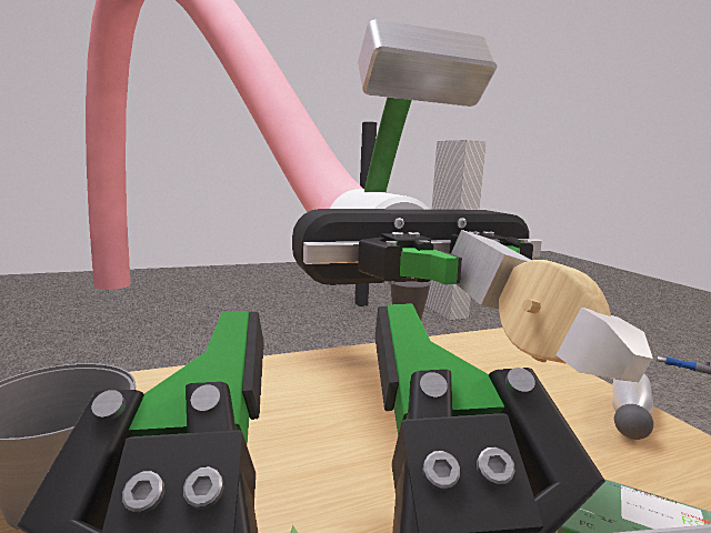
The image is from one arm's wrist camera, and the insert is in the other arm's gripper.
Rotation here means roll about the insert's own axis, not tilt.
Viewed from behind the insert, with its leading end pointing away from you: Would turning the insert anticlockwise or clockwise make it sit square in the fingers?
Clockwise
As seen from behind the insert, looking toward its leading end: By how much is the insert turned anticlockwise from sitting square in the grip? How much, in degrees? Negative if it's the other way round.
16
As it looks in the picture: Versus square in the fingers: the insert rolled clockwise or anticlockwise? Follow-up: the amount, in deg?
Clockwise, 16°
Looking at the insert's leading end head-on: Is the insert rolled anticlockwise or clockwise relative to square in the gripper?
Clockwise
